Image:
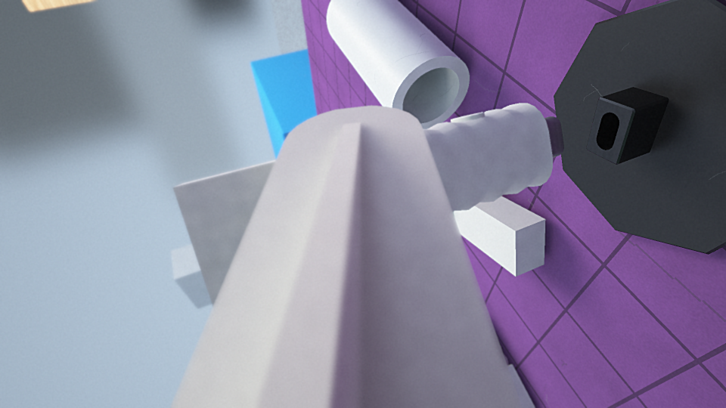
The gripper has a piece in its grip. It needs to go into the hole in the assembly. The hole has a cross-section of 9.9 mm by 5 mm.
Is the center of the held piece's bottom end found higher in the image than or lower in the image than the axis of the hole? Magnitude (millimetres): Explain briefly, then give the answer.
Tip at [555, 136], hole at [607, 131]
Gap along the axis ≈ 15.8 mm
Pushed straight in, it lands at [606, 118]
Its miss has a component of 12.5 px toward the top of the picture
Scale that way ≈ 4.05 px/mm
Offset = 12.5 / 4.05 = 3.1 mm
Answer: higher, 3.1 mm
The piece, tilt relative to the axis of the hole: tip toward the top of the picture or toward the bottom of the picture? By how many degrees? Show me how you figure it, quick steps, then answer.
Tip at [555, 136]
50 mm back along its center line: [360, 193]
If it were straight, that would be at [359, 201]
The difference has a component of 6.8 px toward the top of the picture
At about 4.95 px/mm, that's 6.8 / 4.95 = 1.4 mm
Its back end leans asin(1.4 / 50) = 2° that way, so its tip points toward the bottom of the picture
Answer: down, 2°
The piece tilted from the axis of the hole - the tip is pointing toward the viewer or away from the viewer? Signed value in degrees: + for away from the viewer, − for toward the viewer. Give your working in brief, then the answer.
If it were straight, the piece would be seen about 48° from end-on
It's seen about 46° from end-on
Its back end leans 48 - 46 = 2° toward the viewer, so its tip points away from the viewer
Answer: 2
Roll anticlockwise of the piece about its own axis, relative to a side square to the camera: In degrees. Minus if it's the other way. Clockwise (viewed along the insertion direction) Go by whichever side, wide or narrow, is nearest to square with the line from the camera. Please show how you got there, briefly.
Across its tip, its midline runs from [552, 117] to [557, 154]
Square to the camera, that would run from [549, 117] to [560, 154]
So it's rolled about 9° clockwise
Answer: -9
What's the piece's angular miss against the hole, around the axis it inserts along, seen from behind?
26 degrees counterclockwise
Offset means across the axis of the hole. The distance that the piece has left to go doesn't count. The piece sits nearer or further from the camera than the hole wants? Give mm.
Nearer, 1.1 mm.
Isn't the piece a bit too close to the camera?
Yes
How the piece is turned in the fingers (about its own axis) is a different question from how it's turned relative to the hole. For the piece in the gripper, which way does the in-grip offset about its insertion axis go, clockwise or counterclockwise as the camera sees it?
counterclockwise
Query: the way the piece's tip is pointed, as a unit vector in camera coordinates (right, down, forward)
[0.92, -0.28, 0.29]
